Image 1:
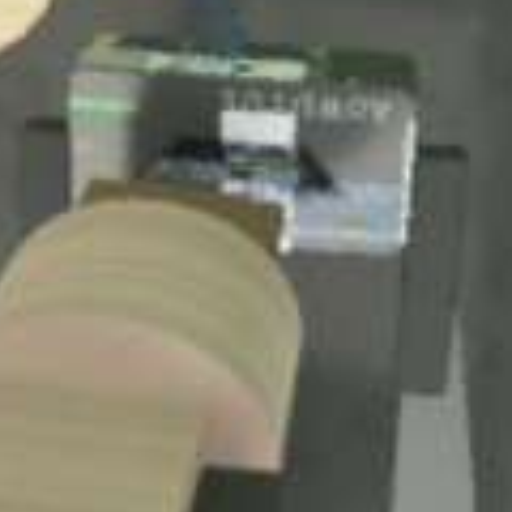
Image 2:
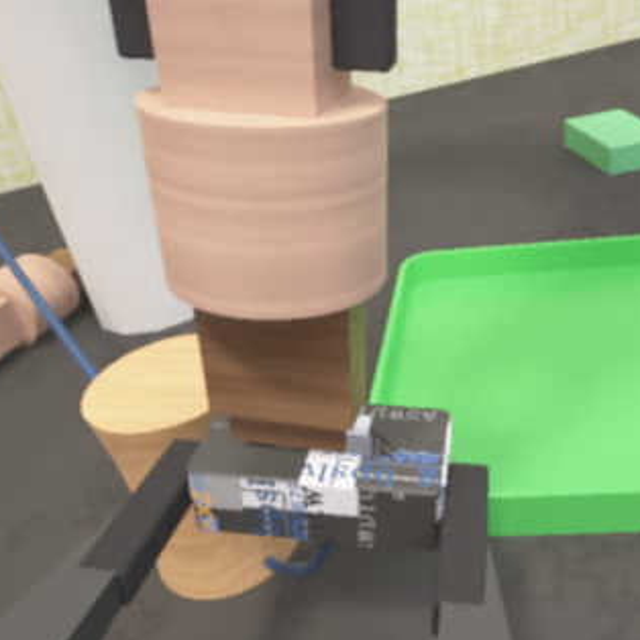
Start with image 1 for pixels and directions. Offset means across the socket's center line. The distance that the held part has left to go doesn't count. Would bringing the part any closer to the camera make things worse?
No
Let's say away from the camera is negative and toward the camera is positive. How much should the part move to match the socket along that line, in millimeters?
+6.5 mm
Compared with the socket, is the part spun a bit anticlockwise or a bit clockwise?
clockwise
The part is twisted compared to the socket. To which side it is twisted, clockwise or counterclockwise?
Clockwise
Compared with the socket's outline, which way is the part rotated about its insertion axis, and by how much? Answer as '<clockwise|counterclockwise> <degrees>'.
clockwise 3.7
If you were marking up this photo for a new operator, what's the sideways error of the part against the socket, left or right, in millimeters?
Left, 4.8 mm
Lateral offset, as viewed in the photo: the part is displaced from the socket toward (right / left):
Left
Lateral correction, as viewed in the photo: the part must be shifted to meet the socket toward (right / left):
Right
